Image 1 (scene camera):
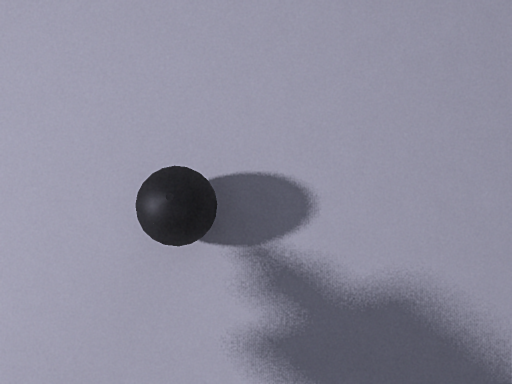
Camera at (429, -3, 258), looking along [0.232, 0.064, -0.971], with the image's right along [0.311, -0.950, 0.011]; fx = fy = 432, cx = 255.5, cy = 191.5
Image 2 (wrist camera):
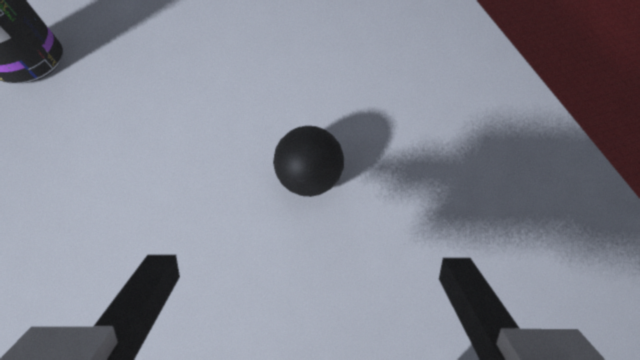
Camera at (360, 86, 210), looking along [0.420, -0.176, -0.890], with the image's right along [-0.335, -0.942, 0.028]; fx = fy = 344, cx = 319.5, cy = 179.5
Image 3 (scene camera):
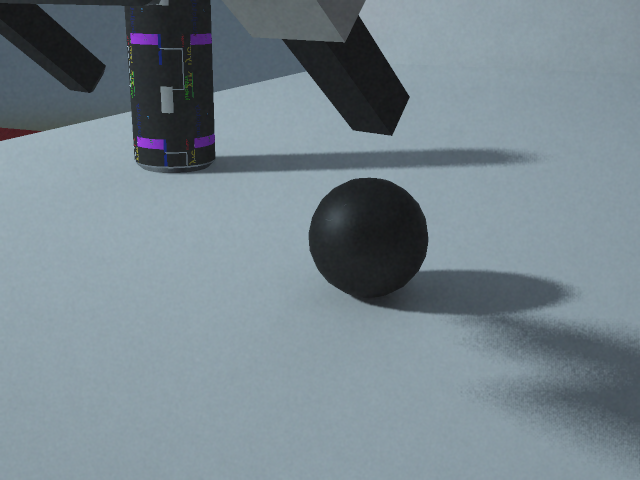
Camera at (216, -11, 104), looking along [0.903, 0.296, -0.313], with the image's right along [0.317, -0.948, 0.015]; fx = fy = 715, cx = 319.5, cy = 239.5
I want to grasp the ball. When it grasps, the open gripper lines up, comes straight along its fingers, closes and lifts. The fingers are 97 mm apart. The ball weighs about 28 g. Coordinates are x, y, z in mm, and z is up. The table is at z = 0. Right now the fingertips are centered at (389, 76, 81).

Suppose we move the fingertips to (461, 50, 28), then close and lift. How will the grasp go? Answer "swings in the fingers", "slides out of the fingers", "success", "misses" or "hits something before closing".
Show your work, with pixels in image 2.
Open fingertips: (233, 158) and (391, 160)
Their height above the table: 28 mm
Way in: clear.
The fingers overlap it by 17 mm from their tips.
Width at the pads: 41 mm
Once gripped, the pads press on it about 20° from head-on.
Weight: about 28 g
Center of mass: (308, 161)
The pads can hold that.
Answer: success

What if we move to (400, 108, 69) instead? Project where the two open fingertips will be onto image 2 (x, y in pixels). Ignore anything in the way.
(103, 270) and (345, 272)

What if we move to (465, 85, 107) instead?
(100, 70) and (347, 76)
